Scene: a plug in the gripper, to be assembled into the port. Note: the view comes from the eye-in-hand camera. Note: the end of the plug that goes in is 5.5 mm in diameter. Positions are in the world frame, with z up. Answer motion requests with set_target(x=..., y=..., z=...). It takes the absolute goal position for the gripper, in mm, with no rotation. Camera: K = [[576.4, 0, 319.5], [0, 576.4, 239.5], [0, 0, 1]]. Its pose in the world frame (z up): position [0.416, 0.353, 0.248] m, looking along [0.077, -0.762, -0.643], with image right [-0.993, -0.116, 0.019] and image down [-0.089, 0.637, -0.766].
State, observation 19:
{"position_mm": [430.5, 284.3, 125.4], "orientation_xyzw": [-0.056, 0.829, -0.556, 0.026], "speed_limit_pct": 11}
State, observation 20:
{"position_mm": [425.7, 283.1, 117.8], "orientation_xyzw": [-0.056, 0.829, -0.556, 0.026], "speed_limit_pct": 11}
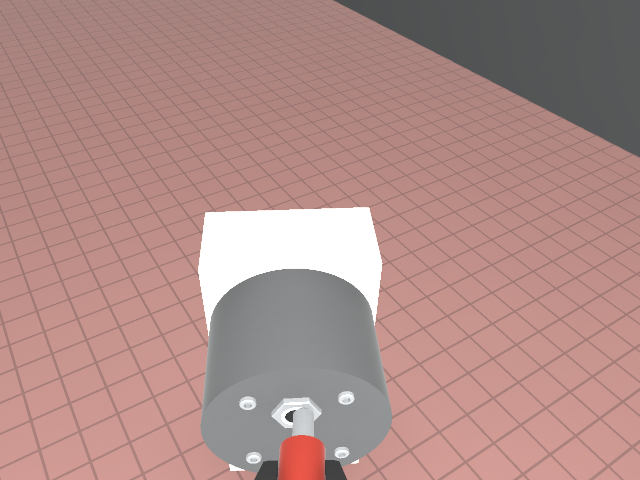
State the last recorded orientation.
[-0.056, 0.829, -0.556, 0.026]
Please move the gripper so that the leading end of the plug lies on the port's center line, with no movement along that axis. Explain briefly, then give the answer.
Now at [425.7, 283.1, 117.8]
Move by [1.8, 0.4, -2.2]
x: 425.7 + 1.8 = 427.5
y: 283.1 + 0.4 = 283.5
z: 117.8 - 2.2 = 115.6
So: set_target(x=427.5, y=283.5, z=115.6)
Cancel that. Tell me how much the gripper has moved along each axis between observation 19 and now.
[-4.8, -1.2, -7.6]
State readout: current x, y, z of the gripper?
[425.7, 283.1, 117.8]
